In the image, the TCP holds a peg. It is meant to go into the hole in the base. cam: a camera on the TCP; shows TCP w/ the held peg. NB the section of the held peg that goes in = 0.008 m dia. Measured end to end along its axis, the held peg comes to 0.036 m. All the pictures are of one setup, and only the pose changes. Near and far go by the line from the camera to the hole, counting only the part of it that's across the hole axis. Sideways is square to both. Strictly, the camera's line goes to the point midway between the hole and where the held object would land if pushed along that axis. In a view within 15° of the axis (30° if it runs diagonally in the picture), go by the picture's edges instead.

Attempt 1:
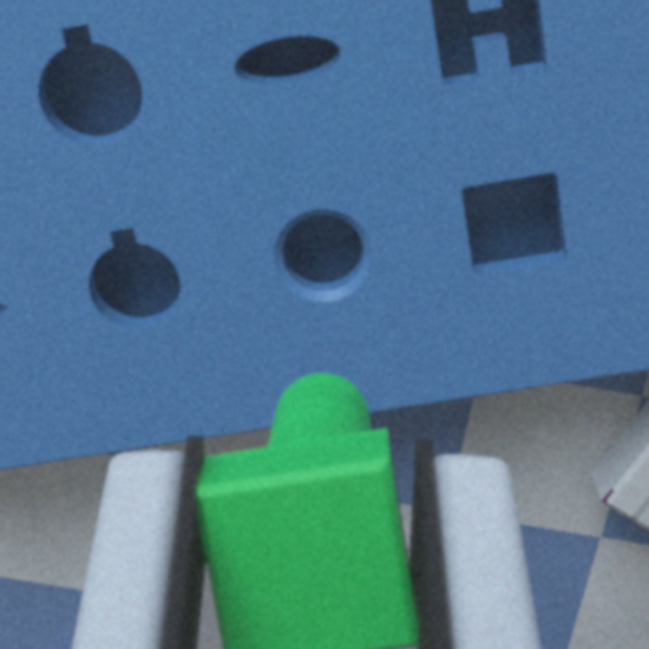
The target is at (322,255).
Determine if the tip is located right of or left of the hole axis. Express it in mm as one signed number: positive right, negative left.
-0.1

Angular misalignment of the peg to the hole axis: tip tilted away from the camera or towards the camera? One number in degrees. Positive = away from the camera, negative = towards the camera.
12

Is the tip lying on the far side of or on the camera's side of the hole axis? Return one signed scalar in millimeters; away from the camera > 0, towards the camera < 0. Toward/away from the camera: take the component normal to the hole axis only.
4.7

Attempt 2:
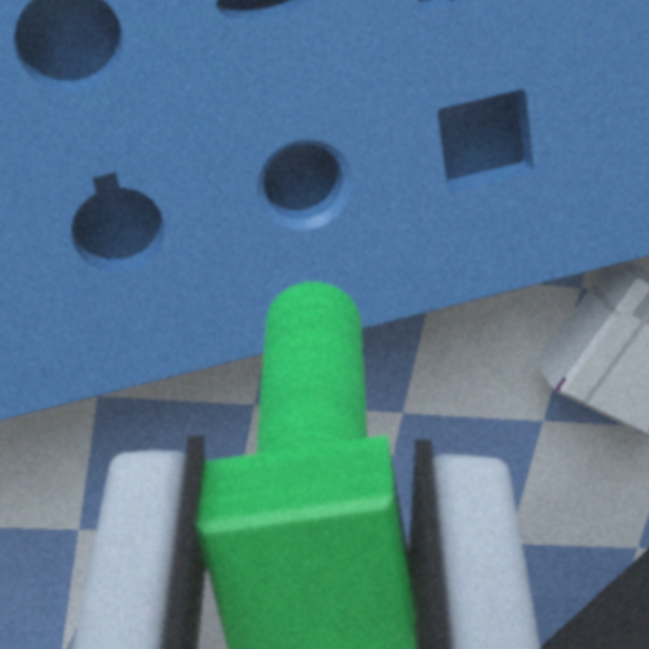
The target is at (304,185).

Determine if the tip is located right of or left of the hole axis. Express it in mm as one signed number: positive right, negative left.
-4.8

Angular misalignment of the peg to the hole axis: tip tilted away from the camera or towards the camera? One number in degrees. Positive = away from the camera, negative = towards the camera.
5

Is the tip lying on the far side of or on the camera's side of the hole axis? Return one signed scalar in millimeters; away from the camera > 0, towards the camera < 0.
-2.3

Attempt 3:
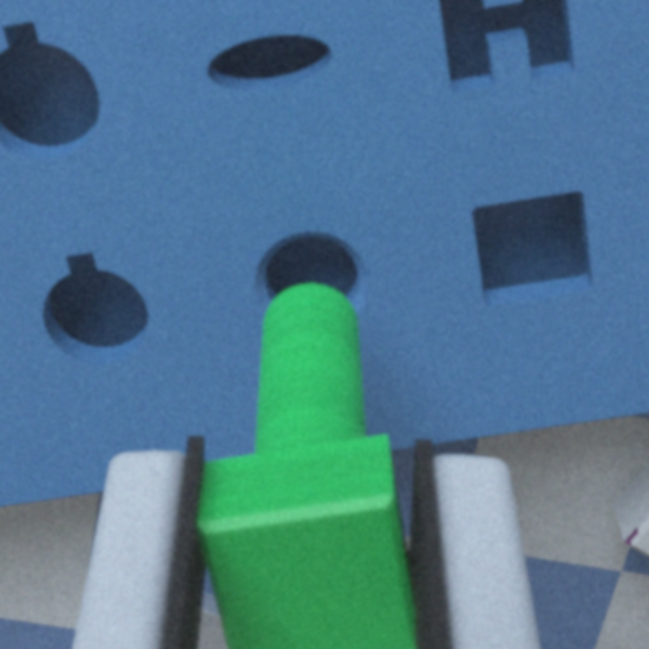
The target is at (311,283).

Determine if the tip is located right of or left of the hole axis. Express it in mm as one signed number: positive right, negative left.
0.0

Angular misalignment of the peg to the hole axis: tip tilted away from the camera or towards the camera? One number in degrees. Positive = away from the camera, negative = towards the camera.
0

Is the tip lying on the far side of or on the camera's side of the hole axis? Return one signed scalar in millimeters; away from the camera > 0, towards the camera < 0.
-0.1

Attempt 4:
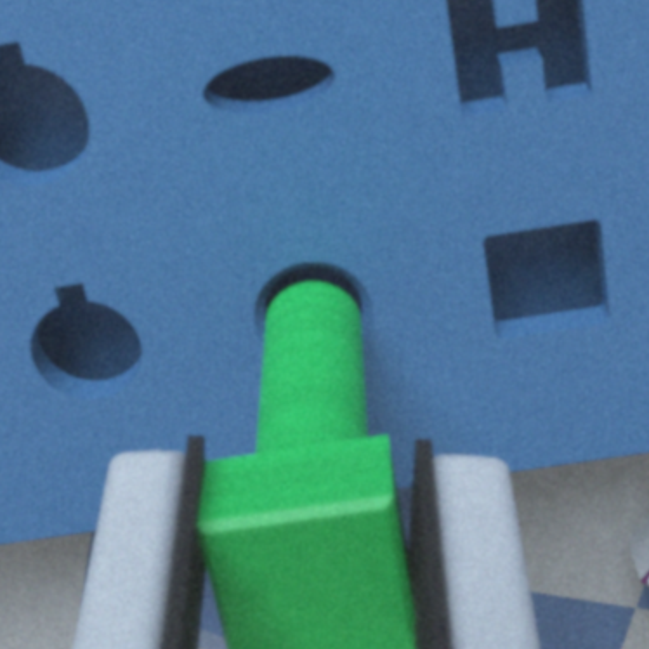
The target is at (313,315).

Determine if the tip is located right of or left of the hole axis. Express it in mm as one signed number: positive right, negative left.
0.0

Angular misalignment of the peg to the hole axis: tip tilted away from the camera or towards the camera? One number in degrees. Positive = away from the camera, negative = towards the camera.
0

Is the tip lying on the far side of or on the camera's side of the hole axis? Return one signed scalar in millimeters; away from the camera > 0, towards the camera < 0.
0.0

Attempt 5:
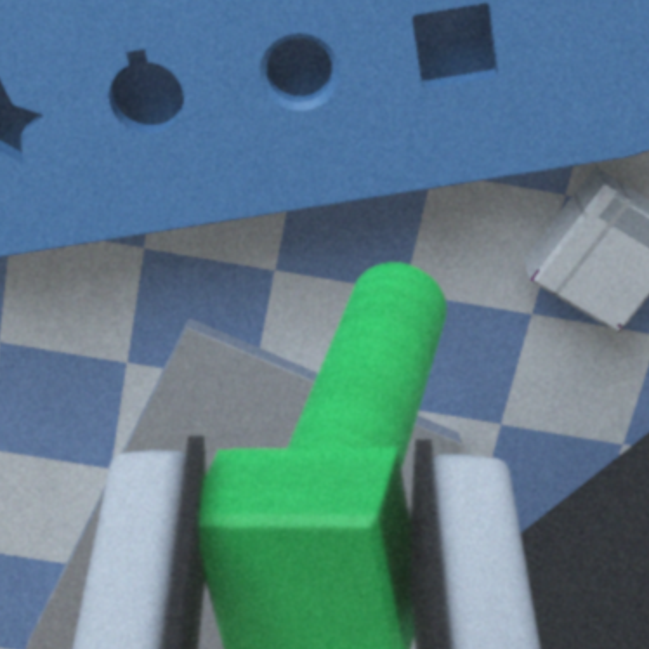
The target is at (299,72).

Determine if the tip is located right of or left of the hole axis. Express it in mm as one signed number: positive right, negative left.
9.4

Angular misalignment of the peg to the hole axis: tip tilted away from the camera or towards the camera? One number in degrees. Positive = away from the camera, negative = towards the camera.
-4

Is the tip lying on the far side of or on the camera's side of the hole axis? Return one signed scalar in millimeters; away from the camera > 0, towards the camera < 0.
-0.3

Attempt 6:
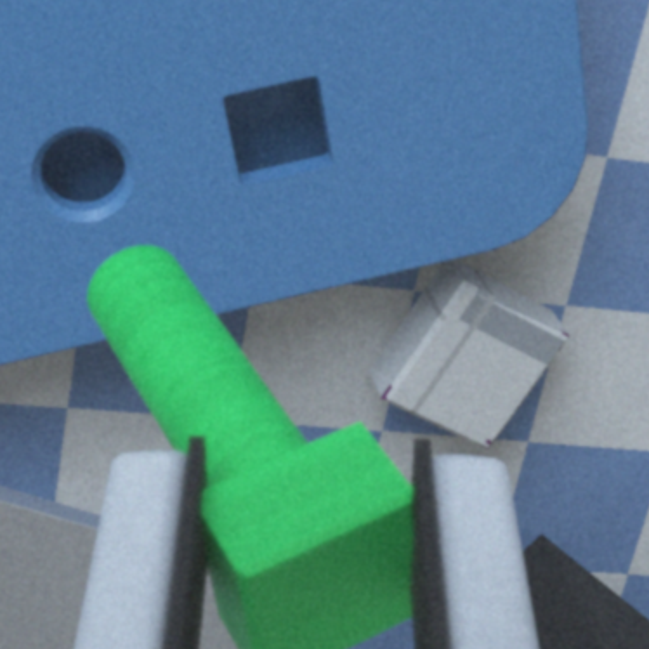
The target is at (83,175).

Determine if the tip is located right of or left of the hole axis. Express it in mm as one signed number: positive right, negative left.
3.4

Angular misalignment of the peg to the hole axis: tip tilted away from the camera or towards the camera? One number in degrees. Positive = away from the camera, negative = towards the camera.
-11

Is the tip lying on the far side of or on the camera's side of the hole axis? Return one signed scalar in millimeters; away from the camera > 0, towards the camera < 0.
-1.1

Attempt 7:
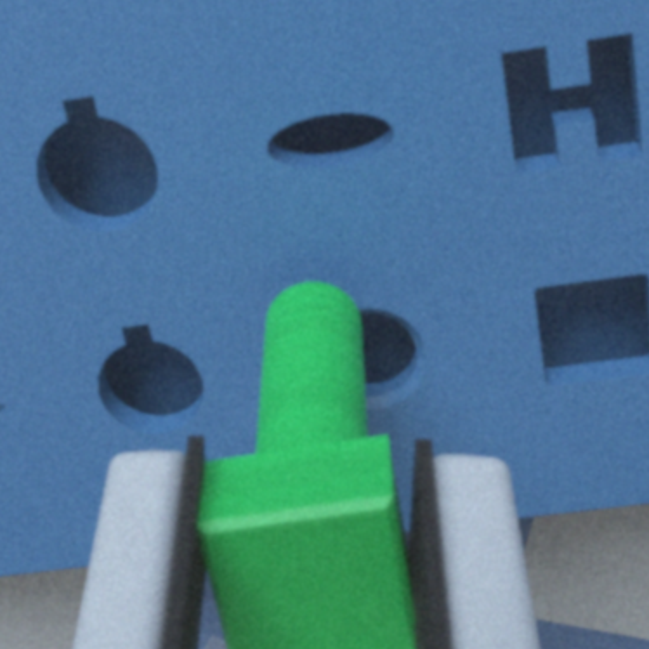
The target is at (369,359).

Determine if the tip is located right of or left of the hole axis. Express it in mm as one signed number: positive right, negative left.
-5.0

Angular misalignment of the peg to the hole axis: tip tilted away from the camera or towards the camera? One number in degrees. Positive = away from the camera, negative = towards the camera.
0

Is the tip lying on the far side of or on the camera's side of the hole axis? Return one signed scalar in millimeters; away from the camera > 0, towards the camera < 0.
-5.4

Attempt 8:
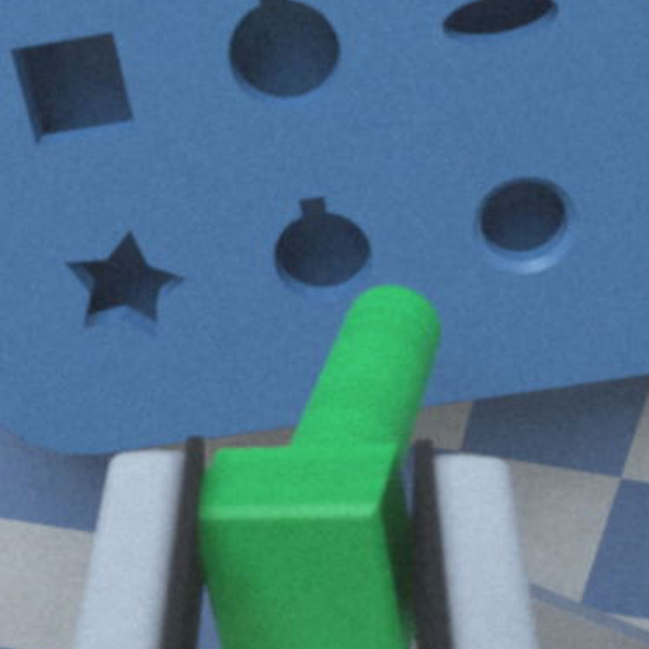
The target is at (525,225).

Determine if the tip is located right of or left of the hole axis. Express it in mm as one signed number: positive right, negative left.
-13.3
